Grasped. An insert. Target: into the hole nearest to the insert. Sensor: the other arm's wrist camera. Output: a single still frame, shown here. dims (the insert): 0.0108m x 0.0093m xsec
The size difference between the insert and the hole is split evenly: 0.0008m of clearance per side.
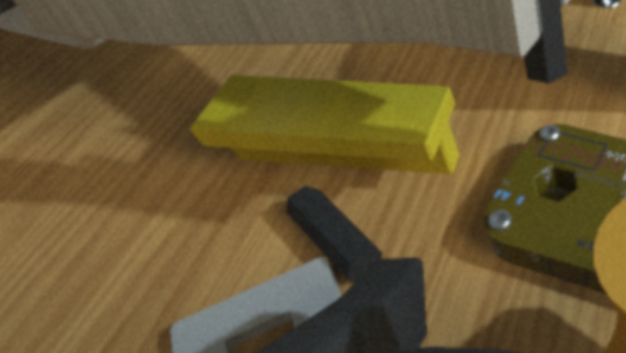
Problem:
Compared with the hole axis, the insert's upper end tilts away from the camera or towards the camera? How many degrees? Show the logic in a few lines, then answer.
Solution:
Tip at (546, 70)
10 mm back along its center line: (541, 33)
If it were straight, that would be at (541, 36)
The difference has a component of 3.2 px away from the camera
At about 2.88 px/mm, that's 3.2 / 2.88 = 1.1 mm
Its upper end leans asin(1.1 / 10) = 6° that way, so its tip points towards the camera
=> away, 6 degrees
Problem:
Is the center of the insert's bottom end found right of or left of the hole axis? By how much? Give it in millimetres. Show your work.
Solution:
Tip at (546, 70), hole at (555, 182)
Gap along the axis ≈ 42.2 mm
Pushed straight in, it lands at (563, 181)
Its miss has a component of 8.3 px right
Scale that way ≈ 3.6 px/mm
Offset = 8.3 / 3.6 = 2.3 mm
=> right, 2.3 mm
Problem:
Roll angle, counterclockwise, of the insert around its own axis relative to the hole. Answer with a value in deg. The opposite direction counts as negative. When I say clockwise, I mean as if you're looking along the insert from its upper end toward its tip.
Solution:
0
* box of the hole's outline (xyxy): [535, 166, 575, 200]
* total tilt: 7 degrees
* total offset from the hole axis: 2.3 mm
